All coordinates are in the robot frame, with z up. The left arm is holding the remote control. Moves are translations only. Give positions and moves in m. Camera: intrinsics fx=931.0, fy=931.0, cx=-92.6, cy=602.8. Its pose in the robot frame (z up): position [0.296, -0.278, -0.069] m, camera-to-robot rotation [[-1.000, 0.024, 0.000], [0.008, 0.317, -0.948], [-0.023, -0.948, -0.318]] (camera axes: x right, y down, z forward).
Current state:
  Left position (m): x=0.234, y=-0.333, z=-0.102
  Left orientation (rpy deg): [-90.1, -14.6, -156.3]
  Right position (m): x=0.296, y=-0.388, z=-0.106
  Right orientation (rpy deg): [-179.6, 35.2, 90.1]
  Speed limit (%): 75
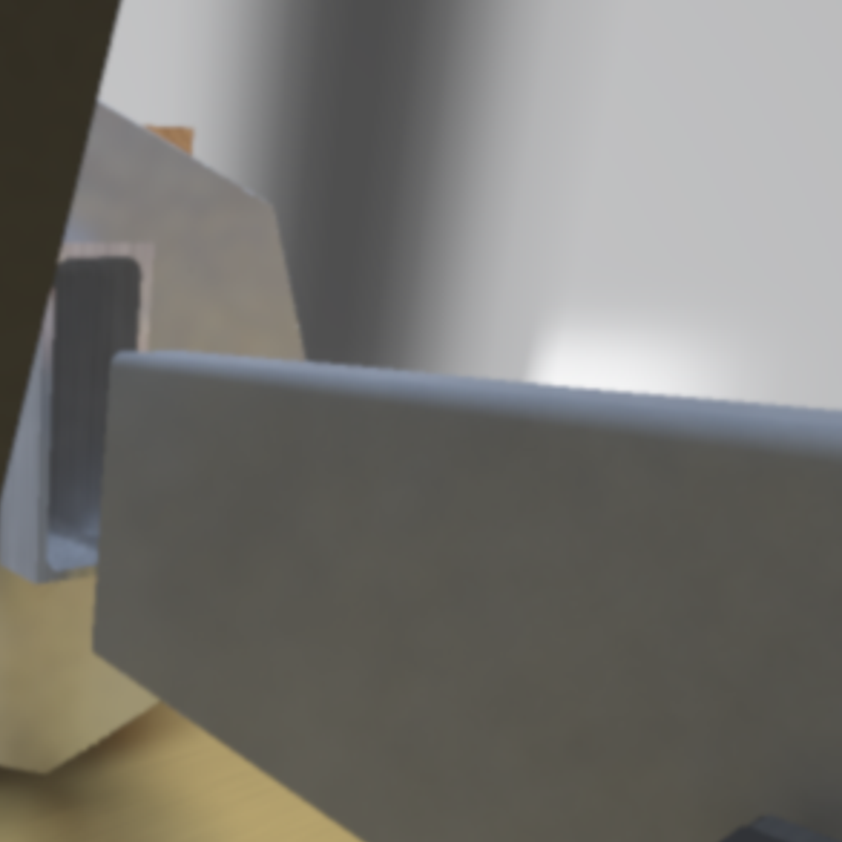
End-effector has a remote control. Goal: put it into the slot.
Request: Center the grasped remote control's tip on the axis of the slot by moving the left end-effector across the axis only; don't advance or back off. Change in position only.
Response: x=0.002, y=0.001, z=0.013
